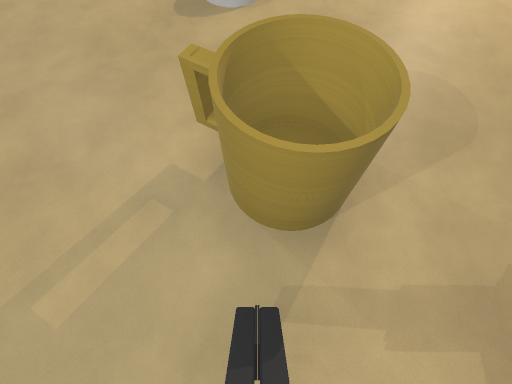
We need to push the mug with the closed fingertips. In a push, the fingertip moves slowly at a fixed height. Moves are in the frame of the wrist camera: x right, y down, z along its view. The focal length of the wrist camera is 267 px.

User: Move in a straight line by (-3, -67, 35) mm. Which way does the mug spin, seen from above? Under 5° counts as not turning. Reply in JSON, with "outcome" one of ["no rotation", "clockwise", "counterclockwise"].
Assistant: {"outcome": "clockwise"}
